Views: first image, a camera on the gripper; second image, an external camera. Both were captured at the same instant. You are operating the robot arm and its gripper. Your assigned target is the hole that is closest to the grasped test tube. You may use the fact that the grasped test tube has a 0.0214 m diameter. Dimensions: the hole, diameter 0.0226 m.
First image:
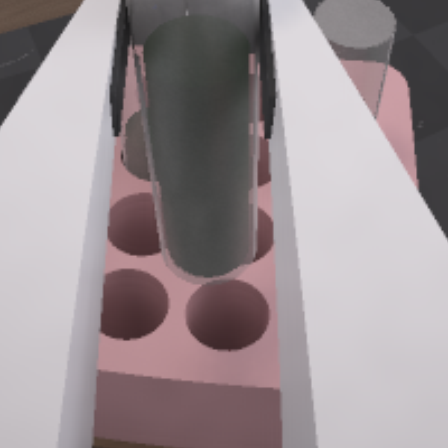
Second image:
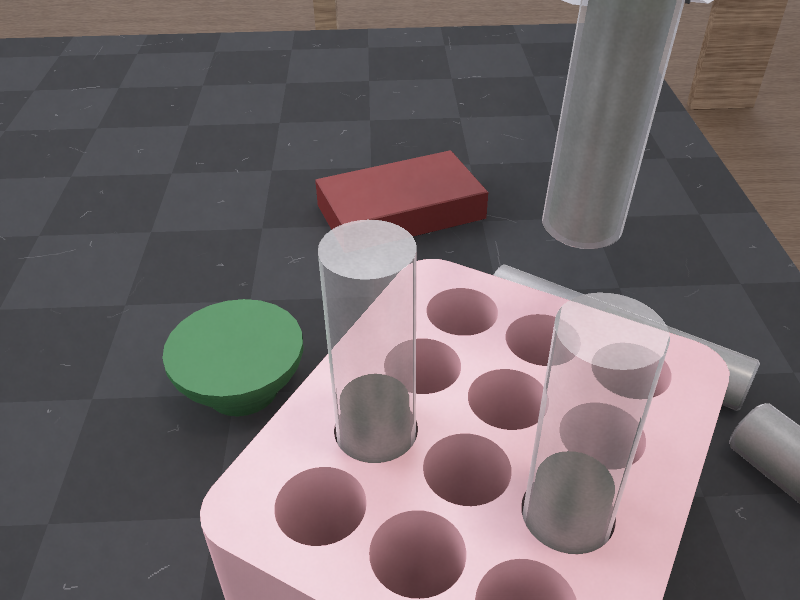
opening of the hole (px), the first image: [227, 314]
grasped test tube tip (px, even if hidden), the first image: [208, 247]
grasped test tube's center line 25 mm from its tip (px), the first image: [204, 180]
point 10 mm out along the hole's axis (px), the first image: [228, 296]
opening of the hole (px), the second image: [542, 339]
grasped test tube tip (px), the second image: [581, 226]
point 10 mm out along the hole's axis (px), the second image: [546, 314]
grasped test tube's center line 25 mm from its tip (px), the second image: [599, 145]
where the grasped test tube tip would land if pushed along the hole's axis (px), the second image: [562, 335]
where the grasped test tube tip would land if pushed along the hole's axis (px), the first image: [208, 326]
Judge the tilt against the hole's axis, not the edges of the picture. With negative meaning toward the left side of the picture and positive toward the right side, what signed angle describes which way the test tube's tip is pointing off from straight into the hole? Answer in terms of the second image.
-2°
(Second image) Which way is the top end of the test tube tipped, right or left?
It's tipped right.
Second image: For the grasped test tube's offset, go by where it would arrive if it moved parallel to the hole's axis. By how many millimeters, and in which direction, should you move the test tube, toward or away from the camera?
3.0 mm toward the camera
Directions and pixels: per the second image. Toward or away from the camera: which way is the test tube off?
Away from the camera
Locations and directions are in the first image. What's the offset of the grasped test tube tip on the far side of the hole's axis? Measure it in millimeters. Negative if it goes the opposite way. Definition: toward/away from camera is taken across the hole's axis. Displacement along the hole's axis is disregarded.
-3.8
